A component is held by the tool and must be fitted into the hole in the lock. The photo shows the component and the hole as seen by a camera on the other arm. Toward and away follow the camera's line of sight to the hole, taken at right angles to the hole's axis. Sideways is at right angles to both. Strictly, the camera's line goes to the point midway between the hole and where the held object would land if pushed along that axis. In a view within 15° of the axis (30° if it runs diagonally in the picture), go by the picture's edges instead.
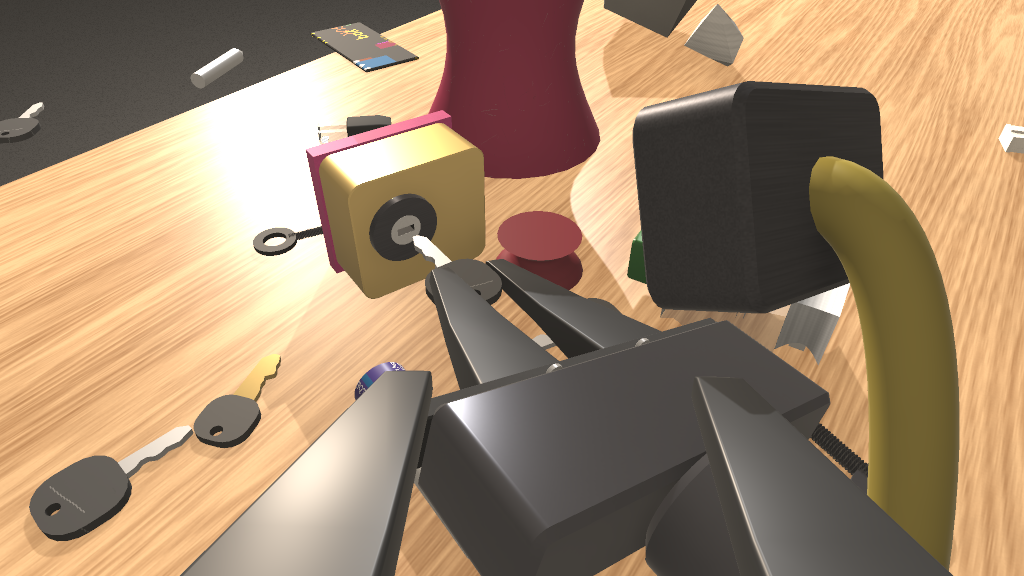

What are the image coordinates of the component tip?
(415, 238)
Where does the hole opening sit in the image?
(406, 230)
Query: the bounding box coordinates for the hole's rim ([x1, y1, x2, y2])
[397, 223, 414, 236]
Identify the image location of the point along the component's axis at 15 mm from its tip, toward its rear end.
(436, 259)
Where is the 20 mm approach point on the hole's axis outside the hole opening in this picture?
(433, 257)
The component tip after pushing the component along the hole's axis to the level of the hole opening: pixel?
(408, 232)
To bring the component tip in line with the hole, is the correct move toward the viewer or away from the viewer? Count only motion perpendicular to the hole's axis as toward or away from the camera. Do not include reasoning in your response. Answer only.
Toward
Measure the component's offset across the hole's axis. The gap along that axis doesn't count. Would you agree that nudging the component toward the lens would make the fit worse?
No
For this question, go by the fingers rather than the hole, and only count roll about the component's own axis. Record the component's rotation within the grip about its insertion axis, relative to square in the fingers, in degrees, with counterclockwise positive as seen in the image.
+15°
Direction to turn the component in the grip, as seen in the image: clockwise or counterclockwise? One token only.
clockwise
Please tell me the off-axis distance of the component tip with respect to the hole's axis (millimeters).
1.9
